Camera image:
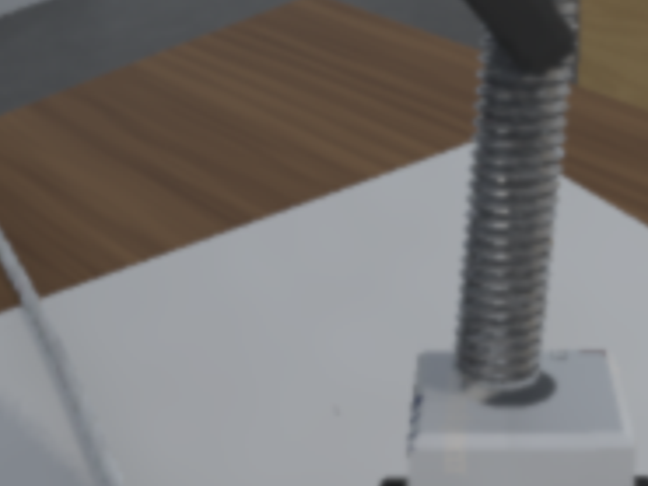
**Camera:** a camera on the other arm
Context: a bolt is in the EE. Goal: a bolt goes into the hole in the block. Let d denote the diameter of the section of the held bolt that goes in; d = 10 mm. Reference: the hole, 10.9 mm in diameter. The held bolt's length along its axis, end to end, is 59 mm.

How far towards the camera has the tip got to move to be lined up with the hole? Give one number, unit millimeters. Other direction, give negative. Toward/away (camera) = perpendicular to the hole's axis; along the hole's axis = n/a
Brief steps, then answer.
Tip at (495, 372), hole at (508, 385)
Gap along the axis ≈ 2.2 mm
Pushed straight in, it lands at (495, 390)
Its miss has a component of 4.3 px nearer to the camera
Scale that way ≈ 3.94 px/mm
Offset = 4.3 / 3.94 = 1.1 mm
So: -1.1
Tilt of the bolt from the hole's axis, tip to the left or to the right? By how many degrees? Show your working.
Tip at (495, 372)
30 mm back along its center line: (520, 113)
If it were straight, that would be at (496, 112)
The difference has a component of 24.6 px to the right
At about 9.58 px/mm, that's 24.6 / 9.58 = 2.6 mm
Its tail end leans asin(2.6 / 30) = 5° that way, so its tip points to the left
So: 5° left
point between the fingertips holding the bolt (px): (552, 49)
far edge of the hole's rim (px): (508, 365)
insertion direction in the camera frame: [0.00, 0.98, 0.21]
